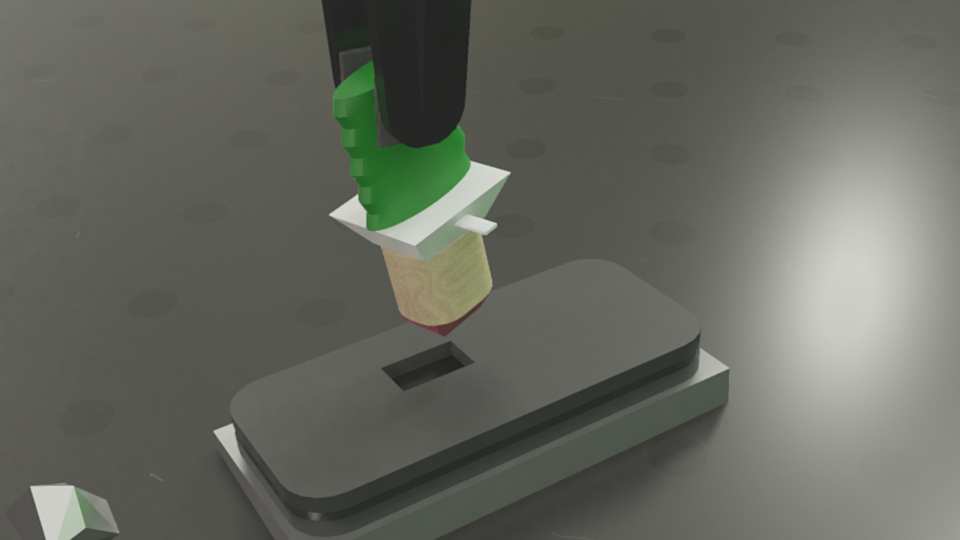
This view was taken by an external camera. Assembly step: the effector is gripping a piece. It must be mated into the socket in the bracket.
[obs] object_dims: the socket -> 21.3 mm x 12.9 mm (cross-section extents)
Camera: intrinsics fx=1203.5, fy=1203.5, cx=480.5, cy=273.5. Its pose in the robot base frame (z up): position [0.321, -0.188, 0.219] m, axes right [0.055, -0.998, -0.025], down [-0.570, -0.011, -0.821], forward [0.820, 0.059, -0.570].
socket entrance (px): [427, 365]
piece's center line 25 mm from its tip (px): [431, 238]
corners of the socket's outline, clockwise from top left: [380, 368], [450, 340], [475, 362], [403, 391]
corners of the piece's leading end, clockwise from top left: [422, 327], [457, 298], [480, 307], [445, 336]
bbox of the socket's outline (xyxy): [380, 340, 475, 391]
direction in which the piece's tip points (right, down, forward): [0.19, 0.80, 0.57]
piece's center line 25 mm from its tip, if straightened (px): [443, 232]

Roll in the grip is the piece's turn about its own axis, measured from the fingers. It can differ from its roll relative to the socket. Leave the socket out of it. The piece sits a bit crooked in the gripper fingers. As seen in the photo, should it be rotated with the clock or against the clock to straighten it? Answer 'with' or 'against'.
with

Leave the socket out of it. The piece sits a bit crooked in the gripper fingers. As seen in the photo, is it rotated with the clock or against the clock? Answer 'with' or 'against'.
against

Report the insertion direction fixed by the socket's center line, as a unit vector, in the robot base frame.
[-0.07, -0.05, -1.00]

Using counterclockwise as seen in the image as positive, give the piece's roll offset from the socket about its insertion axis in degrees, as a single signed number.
17

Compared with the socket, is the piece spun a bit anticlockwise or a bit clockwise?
anticlockwise

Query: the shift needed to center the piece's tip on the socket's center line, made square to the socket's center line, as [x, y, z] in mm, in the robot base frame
[-4.3, 6.8, 0.0]

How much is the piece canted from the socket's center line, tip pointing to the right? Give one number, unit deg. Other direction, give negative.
+7

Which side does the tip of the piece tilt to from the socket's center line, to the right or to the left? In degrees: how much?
7 degrees right

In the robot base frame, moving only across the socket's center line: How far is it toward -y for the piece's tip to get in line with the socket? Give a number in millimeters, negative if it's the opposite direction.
-7

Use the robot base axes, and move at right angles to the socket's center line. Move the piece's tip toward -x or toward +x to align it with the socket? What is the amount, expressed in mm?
4 mm -x

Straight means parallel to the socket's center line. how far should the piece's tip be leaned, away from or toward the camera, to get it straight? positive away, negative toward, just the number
-4°

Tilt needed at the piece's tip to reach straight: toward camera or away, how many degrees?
Toward, 4°

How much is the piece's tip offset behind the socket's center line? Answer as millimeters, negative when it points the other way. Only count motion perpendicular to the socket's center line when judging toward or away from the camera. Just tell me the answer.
+3

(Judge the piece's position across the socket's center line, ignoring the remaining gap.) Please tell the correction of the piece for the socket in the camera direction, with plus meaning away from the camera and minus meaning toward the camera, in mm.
-3 mm
